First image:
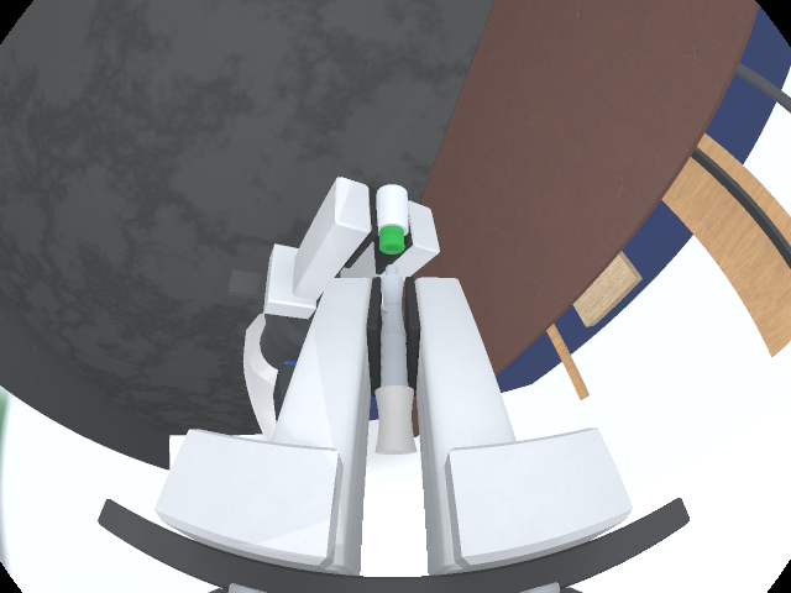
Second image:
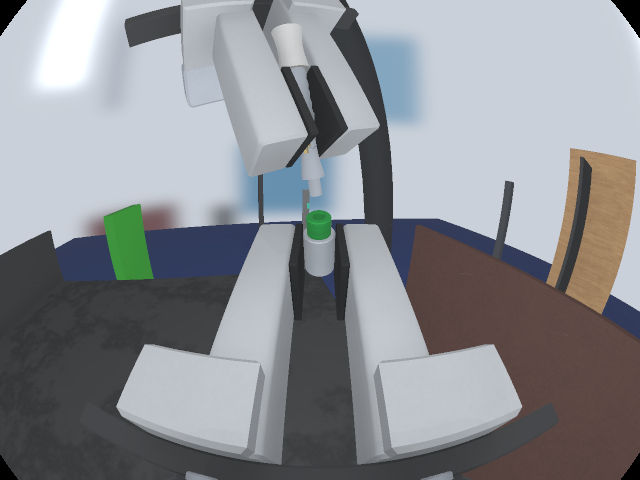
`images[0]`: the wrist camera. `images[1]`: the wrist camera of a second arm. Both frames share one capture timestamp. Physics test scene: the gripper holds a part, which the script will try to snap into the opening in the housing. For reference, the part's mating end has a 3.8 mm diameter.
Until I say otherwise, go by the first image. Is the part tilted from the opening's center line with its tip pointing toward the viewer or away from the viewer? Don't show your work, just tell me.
Away
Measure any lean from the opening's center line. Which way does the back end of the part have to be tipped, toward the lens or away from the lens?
Away from the lens
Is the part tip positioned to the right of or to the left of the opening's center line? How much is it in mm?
0 mm
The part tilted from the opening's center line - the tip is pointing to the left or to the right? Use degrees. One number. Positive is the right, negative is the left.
-1.0
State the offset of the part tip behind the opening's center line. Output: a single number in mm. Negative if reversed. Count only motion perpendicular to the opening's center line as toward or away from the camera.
-1
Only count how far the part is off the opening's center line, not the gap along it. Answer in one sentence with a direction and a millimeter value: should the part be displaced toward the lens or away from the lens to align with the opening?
It should be displaced 1 mm away from the lens.
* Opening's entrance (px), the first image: (391, 249)
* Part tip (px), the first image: (391, 268)
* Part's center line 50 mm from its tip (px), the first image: (395, 427)
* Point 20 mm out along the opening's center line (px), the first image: (391, 306)
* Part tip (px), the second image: (316, 195)
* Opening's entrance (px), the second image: (318, 216)
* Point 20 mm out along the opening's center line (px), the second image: (317, 159)
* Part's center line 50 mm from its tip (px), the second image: (289, 45)
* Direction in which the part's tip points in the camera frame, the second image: [0.16, 0.90, 0.41]
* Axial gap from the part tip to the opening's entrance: 8 mm
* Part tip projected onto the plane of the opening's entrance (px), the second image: (316, 214)
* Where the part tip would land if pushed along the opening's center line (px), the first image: (391, 247)
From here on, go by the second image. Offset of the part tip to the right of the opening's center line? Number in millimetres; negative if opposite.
-1
